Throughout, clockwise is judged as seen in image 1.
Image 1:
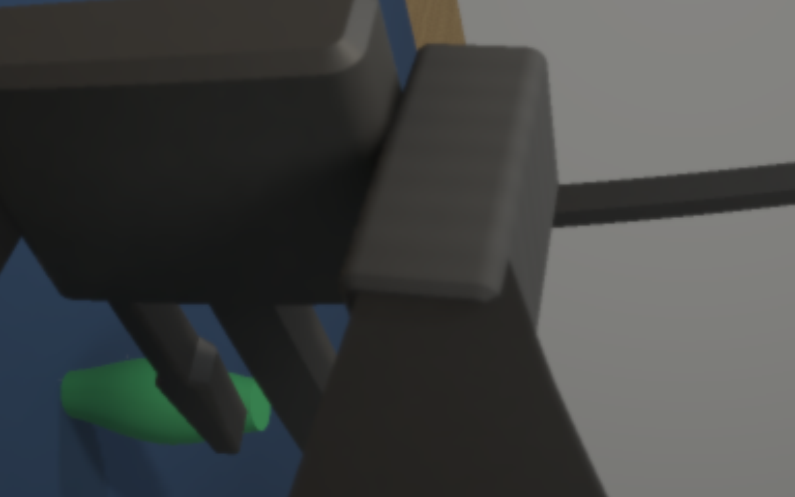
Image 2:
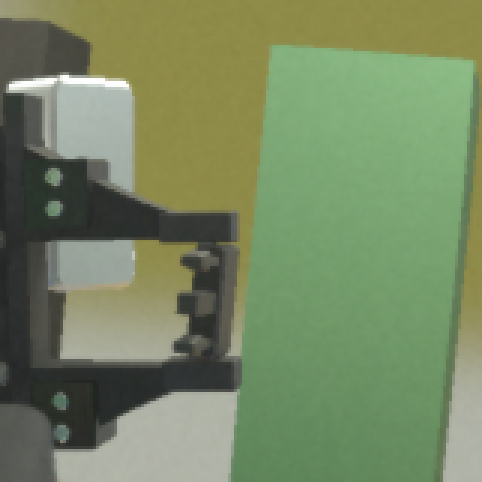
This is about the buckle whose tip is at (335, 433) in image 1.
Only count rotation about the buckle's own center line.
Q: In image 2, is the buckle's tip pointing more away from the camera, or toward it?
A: toward
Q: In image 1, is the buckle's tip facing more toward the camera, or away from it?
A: away
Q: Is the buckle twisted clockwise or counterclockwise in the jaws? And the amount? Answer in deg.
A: 7° counterclockwise
